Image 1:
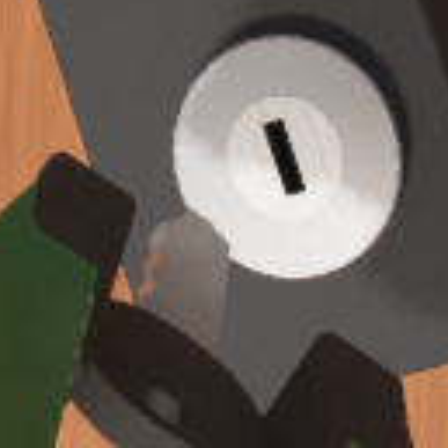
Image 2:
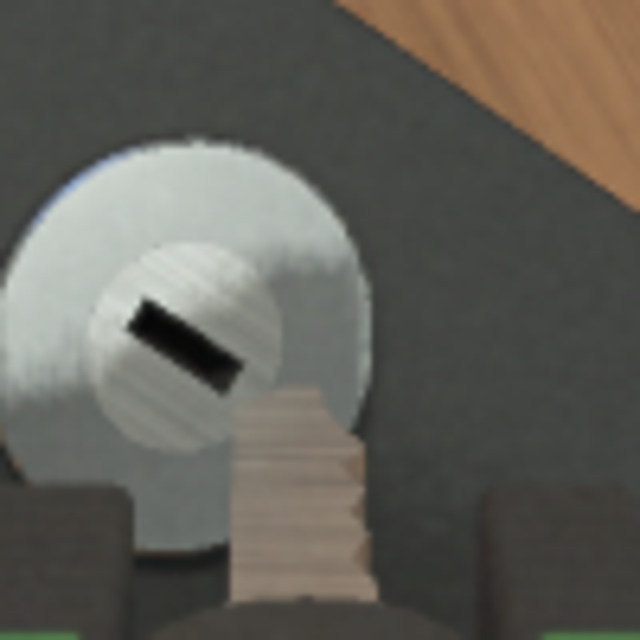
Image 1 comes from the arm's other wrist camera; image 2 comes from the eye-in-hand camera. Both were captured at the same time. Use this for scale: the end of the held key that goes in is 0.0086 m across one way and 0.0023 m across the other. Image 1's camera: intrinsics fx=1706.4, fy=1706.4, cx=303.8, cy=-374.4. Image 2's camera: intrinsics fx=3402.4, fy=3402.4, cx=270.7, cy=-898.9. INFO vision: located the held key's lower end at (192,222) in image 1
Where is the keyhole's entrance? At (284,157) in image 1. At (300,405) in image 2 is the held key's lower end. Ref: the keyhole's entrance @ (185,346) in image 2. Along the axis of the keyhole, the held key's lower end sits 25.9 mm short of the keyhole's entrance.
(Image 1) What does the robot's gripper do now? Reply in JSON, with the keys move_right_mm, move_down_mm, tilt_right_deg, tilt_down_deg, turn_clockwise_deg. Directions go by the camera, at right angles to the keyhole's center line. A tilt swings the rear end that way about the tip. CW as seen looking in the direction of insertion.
{"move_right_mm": 2.5, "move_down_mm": -0.8, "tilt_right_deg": -16, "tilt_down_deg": -3, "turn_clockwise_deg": 35}
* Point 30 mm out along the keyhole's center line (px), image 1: (202,226)
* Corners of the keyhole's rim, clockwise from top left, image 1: (261,124), (282,117), (307,191), (286,197)
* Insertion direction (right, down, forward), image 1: [0.27, 0.06, 0.96]
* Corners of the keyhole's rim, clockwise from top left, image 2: (145,295), (245,363), (224,397), (123,329)
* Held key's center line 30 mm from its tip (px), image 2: (305,610)
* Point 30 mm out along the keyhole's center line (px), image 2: (293,458)
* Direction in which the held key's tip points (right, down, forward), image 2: [0.00, 0.00, 1.00]
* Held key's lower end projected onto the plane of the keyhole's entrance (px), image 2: (206,314)
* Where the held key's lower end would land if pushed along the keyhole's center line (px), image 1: (264,163)
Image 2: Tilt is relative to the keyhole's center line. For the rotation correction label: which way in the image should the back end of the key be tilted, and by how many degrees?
Right, 15°
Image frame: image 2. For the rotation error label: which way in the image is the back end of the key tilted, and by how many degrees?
Left, 15°
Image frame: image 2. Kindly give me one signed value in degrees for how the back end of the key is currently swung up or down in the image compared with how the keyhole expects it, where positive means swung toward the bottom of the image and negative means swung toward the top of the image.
+7°
